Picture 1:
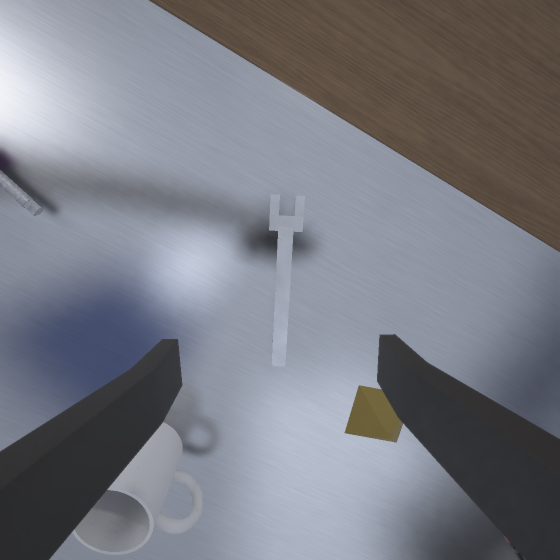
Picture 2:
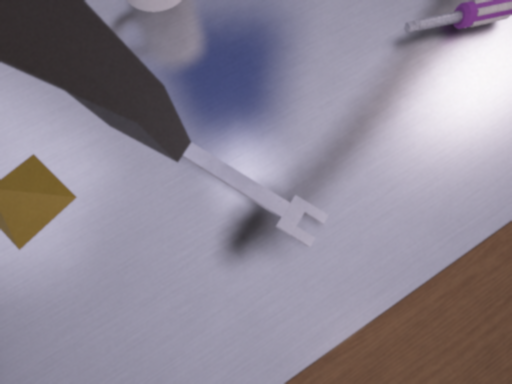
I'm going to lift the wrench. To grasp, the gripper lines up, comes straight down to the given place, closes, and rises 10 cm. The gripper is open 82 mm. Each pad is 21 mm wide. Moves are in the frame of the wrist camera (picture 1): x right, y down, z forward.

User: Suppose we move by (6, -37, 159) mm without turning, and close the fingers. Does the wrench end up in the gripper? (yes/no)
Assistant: yes

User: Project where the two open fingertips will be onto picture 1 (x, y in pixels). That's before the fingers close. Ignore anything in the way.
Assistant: (242, 276) and (331, 274)

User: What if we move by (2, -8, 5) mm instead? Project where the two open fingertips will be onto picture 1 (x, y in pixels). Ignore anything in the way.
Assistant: (187, 340) and (378, 336)

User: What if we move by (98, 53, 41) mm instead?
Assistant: (383, 439) and (533, 436)
